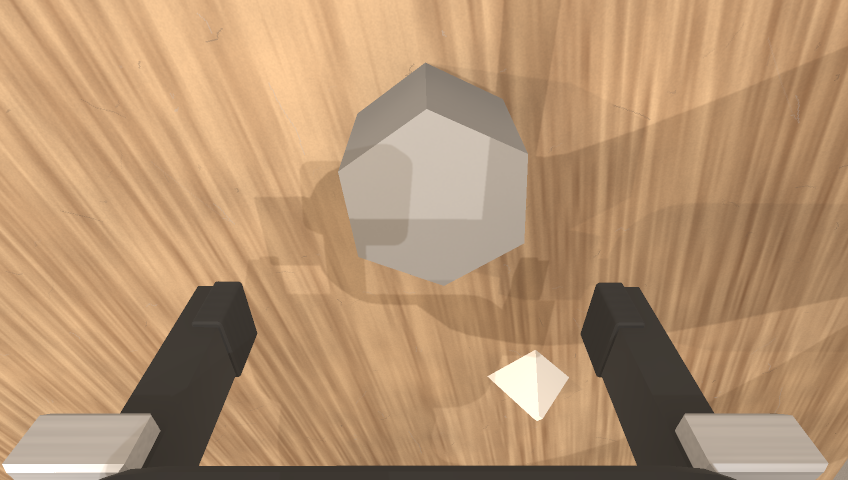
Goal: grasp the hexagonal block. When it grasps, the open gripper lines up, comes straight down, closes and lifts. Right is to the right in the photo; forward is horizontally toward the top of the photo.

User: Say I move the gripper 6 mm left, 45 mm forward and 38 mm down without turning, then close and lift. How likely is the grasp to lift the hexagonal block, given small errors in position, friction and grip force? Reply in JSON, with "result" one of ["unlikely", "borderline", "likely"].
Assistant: {"result": "borderline"}

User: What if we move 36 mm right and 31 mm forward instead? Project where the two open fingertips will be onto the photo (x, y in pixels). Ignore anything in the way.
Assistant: (367, 219) and (757, 221)

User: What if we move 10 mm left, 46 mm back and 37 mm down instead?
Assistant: (280, 325) and (513, 325)
